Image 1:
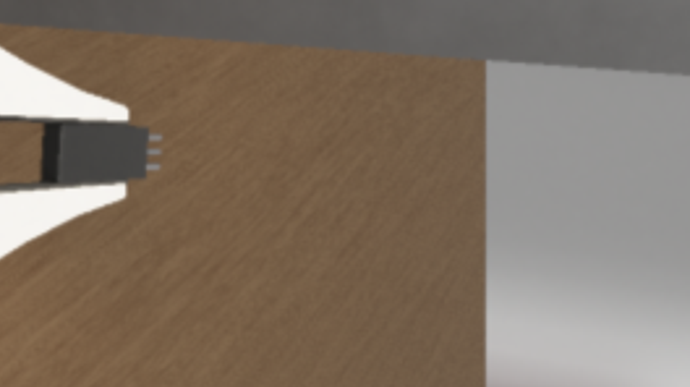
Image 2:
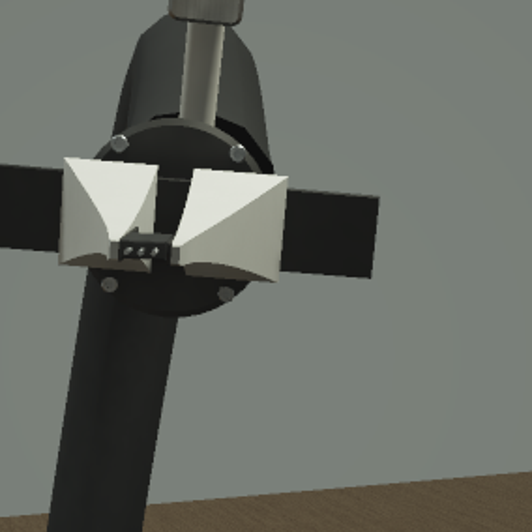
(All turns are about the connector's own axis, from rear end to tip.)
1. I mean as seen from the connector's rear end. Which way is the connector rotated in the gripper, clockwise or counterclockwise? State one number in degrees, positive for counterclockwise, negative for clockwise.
-2.2
